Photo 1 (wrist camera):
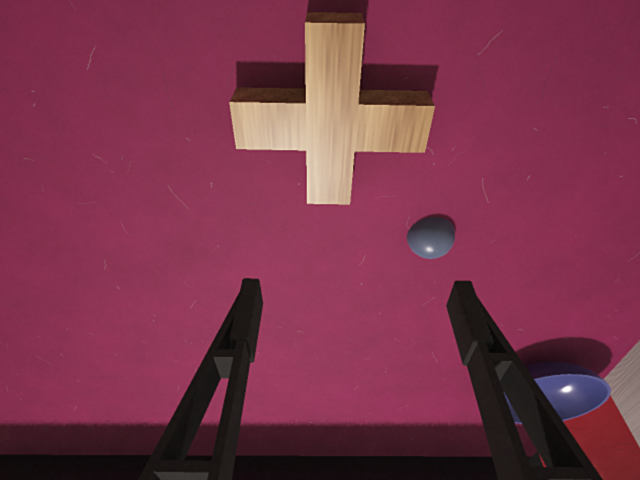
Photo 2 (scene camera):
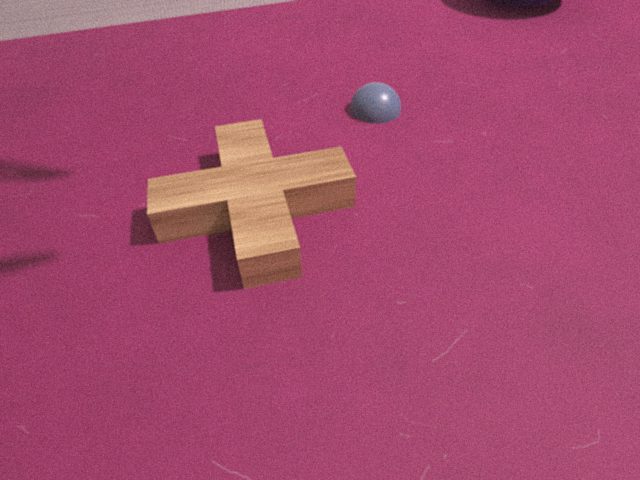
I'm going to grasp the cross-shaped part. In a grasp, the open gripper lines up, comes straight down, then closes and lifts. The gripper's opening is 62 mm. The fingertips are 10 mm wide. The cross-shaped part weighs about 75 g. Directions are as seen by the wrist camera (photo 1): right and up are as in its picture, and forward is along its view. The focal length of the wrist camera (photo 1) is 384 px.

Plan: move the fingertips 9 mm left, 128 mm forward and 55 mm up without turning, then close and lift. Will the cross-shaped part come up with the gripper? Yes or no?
Yes

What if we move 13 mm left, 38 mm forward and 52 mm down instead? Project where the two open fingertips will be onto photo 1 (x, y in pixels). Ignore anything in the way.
(243, 400) and (388, 402)

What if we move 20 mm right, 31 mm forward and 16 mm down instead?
(320, 320) and (471, 322)

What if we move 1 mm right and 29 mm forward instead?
(275, 281) and (428, 283)

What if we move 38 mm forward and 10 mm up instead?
(275, 255) and (419, 257)

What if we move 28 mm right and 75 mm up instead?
(347, 63) and (535, 63)

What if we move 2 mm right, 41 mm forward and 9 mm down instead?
(279, 300) and (422, 301)

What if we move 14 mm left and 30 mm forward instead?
(237, 281) and (389, 282)

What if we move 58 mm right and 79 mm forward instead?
(392, 271) and (509, 272)
